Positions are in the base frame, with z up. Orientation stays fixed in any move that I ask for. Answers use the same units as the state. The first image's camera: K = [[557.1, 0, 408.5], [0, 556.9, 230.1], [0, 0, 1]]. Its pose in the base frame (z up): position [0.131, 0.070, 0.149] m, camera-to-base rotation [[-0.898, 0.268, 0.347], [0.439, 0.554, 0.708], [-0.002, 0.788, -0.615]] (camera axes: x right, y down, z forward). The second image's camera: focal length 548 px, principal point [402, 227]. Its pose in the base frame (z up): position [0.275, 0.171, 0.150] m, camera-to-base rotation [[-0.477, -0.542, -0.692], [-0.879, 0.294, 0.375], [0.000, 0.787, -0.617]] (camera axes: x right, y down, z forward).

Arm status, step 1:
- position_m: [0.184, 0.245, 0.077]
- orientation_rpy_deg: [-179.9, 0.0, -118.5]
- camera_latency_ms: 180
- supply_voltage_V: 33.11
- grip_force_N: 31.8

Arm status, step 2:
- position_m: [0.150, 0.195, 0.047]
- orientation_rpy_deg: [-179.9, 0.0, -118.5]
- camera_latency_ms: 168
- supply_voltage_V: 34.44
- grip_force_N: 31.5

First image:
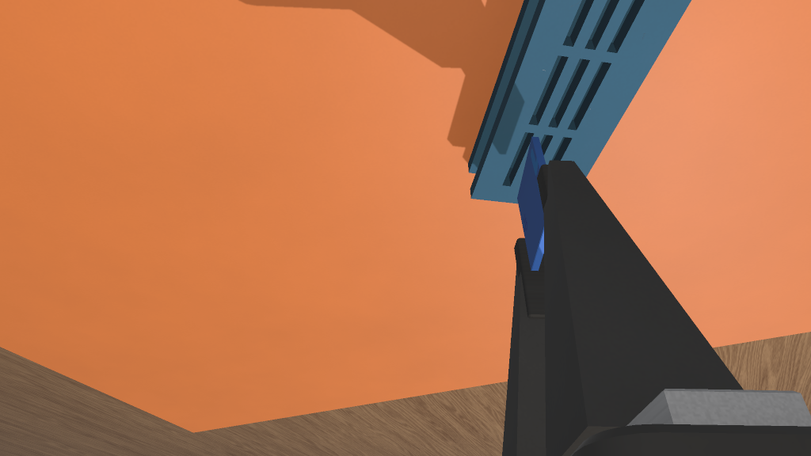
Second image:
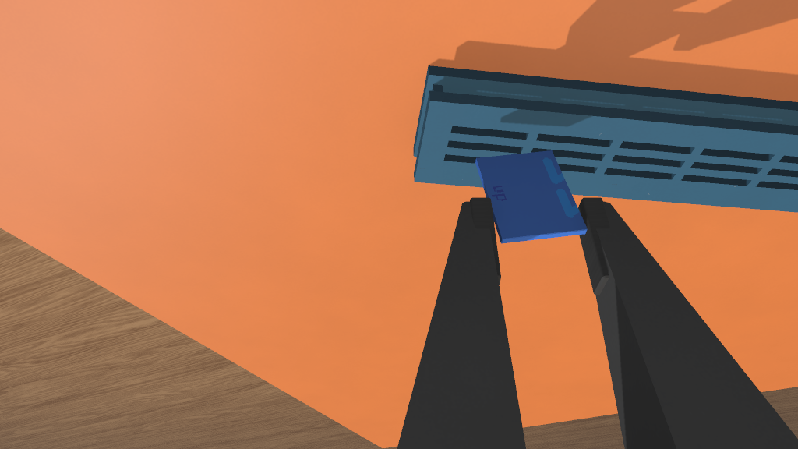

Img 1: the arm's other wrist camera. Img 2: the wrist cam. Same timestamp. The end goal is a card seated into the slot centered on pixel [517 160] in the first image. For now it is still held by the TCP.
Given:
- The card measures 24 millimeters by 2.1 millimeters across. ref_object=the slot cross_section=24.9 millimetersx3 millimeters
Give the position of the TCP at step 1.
[0.184, 0.245, 0.077]
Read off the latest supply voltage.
34.44 V
